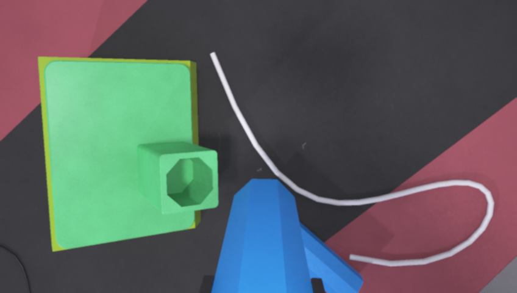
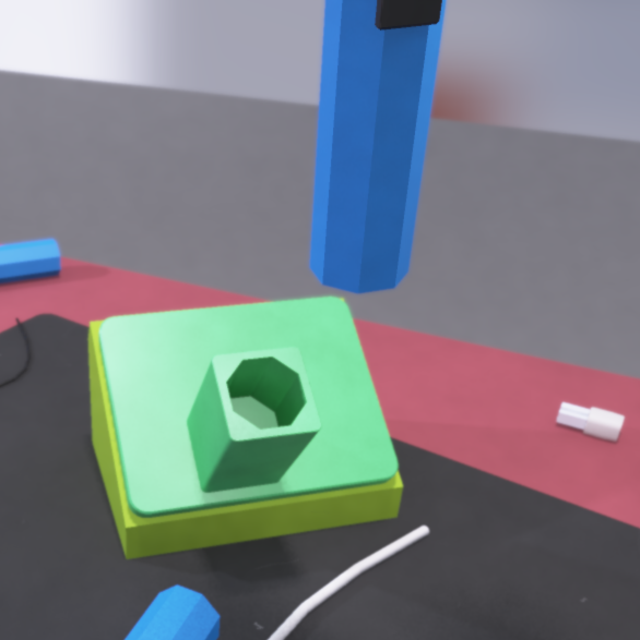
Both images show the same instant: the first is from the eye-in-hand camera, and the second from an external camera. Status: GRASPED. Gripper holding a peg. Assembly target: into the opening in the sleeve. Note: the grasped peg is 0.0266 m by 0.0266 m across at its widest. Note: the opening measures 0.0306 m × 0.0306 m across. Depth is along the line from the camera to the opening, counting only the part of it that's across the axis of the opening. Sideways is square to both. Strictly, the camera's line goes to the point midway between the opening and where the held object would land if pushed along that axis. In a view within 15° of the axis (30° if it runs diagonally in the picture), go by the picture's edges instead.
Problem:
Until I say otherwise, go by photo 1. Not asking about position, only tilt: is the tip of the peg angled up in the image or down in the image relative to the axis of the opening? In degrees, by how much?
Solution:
19 degrees up

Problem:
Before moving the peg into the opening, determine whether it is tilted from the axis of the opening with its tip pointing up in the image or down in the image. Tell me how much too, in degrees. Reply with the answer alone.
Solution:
19 degrees up

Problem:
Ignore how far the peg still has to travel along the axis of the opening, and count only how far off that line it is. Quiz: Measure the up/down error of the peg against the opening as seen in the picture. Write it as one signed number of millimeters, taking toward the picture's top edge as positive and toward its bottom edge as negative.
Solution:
+5 mm

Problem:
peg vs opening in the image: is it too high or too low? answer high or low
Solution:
high

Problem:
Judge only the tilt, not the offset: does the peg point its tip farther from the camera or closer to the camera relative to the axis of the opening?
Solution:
farther

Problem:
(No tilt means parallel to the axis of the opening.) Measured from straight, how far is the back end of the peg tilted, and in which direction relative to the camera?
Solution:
23°, toward the camera
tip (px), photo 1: (264, 207)
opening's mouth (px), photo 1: (190, 182)
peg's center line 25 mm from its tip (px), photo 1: (263, 230)
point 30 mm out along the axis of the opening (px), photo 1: (208, 191)
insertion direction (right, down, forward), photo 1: [-0.47, -0.10, 0.87]
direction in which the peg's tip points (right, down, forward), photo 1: [0.02, -0.21, 0.98]
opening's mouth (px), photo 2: (266, 392)
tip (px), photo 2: (358, 269)
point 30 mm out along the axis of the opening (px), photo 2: (287, 357)
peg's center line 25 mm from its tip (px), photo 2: (366, 190)
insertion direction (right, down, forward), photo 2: [-0.15, 0.42, 0.89]
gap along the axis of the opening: 91 mm
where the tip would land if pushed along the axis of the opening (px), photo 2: (278, 397)
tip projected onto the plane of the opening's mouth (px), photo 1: (194, 174)

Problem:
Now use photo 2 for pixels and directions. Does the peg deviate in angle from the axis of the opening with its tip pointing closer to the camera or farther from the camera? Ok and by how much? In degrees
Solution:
20 degrees closer

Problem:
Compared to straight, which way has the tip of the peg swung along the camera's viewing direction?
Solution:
Toward the camera
